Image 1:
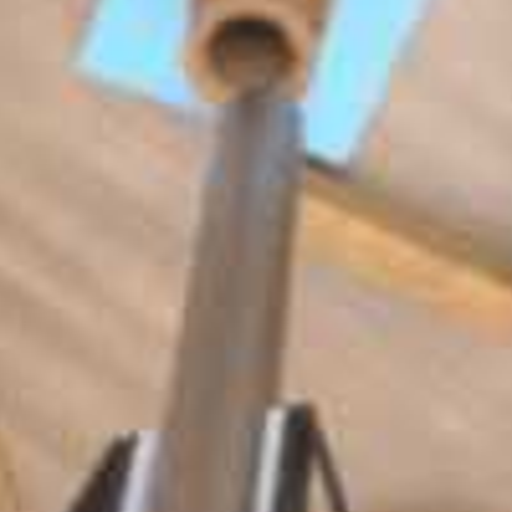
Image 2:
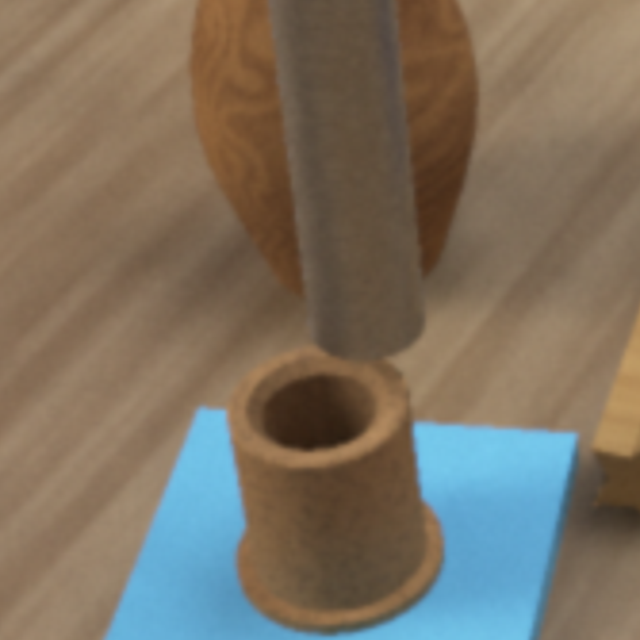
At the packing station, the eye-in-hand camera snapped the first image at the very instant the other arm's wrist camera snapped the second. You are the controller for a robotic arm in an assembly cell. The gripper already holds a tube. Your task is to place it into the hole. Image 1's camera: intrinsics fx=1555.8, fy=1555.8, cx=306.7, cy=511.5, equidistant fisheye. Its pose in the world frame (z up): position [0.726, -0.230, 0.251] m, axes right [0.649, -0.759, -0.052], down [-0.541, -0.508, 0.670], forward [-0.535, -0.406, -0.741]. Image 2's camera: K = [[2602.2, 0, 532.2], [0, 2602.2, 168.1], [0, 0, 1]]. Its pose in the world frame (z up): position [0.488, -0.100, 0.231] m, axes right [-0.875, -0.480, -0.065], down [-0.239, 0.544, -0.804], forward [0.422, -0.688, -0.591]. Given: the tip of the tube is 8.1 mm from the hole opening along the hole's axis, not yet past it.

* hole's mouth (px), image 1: (248, 60)
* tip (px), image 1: (261, 125)
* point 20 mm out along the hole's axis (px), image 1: (237, 119)
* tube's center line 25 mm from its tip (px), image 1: (249, 210)
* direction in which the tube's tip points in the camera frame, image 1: [0.04, -0.68, 0.73]
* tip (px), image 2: (367, 324)
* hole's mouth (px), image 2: (317, 402)
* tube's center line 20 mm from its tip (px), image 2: (352, 186)
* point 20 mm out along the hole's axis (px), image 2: (297, 269)
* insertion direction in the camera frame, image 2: [0.07, 0.80, 0.59]
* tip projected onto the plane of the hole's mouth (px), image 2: (374, 377)
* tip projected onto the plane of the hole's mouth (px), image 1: (265, 101)
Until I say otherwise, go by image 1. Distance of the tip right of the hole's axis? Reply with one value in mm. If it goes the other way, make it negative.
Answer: 3.7
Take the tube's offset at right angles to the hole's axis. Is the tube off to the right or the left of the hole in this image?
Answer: The right
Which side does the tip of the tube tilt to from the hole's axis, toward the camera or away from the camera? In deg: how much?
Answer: 1° toward
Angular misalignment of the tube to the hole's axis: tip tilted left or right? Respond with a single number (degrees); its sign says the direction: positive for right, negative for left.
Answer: -1
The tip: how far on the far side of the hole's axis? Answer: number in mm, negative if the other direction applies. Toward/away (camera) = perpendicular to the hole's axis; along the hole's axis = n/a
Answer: 6.7
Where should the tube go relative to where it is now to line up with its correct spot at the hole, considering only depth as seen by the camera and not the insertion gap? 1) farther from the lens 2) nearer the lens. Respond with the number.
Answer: 2
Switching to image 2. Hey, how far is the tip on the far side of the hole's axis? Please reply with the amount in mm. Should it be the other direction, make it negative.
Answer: 2.9
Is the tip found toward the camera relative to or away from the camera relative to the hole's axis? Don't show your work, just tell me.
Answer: away
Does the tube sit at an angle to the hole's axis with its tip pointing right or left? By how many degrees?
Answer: 1° left
